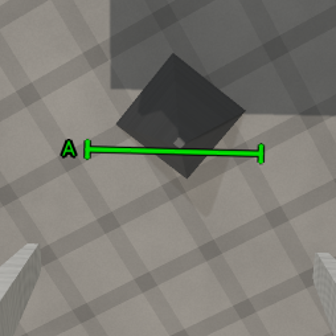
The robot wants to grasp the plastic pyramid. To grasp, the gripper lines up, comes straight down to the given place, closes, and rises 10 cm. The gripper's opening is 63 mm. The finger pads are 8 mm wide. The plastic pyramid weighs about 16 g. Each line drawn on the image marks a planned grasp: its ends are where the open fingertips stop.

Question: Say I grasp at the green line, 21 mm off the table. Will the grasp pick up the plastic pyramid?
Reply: No.
